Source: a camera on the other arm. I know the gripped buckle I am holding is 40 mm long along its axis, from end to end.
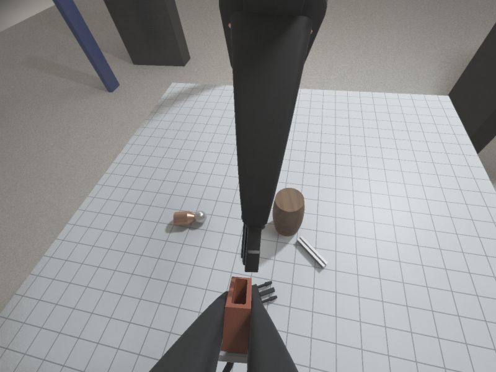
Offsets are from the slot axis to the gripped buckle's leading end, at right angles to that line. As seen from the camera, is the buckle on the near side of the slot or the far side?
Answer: far
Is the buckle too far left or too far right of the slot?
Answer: right
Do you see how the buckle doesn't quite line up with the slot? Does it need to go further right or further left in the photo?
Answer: It needs to go further left.
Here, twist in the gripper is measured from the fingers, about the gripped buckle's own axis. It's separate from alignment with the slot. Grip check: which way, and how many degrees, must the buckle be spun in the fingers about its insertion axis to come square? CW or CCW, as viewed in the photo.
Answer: CW 8°
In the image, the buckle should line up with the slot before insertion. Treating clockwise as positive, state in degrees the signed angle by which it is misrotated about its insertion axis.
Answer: -8°
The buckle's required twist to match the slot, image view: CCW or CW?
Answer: CW
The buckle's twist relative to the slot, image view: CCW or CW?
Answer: CCW
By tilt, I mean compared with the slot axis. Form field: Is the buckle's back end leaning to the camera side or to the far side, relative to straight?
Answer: The back end leans 3° to the far side.
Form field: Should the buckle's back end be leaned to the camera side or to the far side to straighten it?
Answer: The back end should be leaned 3° to the camera side.
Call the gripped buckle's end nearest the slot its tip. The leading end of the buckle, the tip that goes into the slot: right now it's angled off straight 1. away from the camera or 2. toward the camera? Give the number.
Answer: 2
